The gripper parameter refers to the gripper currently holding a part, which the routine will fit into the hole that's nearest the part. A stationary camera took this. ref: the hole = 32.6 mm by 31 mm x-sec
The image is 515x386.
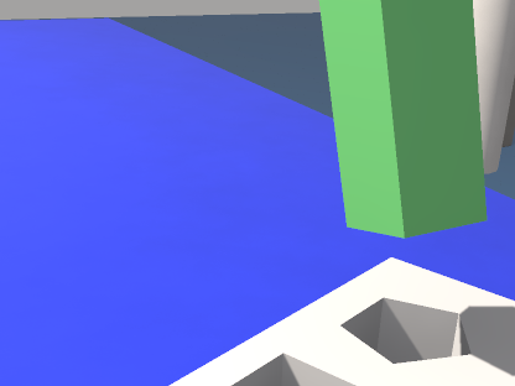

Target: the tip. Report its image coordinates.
[419, 217]

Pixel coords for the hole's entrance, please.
[409, 329]

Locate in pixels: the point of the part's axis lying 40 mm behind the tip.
[402, 37]

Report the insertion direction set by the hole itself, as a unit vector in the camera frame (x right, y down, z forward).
[-0.09, 0.88, 0.46]

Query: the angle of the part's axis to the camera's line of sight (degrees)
76°

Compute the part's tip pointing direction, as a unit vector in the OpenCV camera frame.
[0.11, 0.94, 0.32]

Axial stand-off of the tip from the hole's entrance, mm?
29 mm

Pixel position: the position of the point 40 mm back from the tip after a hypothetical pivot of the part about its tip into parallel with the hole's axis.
[444, 40]

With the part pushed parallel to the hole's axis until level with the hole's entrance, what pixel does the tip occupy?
[404, 327]

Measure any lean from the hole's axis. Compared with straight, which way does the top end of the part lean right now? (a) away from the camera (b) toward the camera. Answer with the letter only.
a

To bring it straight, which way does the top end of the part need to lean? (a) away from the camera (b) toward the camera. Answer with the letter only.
b

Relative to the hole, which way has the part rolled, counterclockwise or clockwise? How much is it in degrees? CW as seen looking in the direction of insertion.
Counterclockwise, 1°
